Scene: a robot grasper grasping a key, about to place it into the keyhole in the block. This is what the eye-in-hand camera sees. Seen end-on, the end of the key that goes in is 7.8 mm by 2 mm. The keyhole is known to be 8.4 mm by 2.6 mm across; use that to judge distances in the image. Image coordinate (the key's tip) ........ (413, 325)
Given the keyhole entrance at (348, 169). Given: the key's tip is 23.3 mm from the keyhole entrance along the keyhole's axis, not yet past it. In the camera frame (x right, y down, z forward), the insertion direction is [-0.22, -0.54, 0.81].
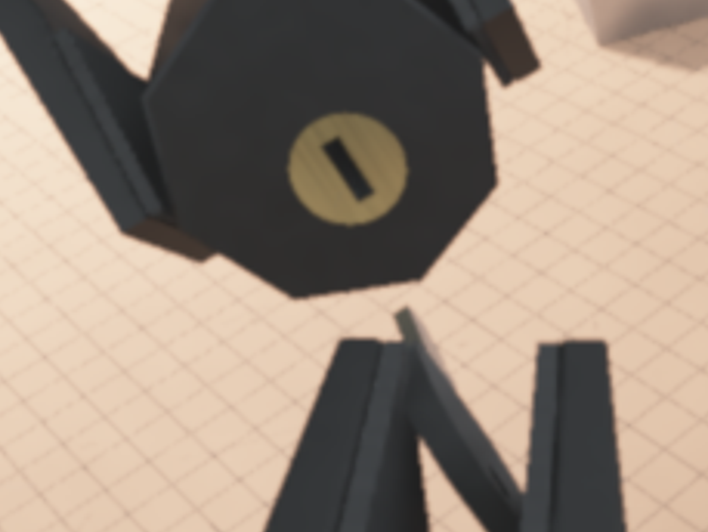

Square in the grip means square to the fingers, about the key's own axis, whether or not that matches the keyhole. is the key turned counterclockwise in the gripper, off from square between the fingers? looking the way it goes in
yes
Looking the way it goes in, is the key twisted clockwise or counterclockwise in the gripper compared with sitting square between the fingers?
It's twisted counterclockwise in the gripper.
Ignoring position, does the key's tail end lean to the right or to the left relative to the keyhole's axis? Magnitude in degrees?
5.3° right
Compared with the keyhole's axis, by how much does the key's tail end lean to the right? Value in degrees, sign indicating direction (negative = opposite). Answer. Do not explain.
5.3
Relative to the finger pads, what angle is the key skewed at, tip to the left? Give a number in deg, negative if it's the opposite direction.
17.8
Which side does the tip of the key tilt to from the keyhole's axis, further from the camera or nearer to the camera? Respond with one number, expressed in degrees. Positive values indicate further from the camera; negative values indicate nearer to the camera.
1.8
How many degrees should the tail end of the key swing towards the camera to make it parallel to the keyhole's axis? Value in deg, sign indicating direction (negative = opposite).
-1.8
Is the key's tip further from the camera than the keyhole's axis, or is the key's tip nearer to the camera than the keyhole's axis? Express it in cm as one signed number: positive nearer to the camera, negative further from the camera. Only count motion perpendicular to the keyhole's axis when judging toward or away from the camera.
-1.00
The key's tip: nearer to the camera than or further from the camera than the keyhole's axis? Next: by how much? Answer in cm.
1.00 cm further
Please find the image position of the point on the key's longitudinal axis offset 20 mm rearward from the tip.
(449, 407)
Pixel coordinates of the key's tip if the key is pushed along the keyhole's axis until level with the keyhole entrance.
(397, 241)
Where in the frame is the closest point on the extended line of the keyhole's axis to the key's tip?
(358, 247)
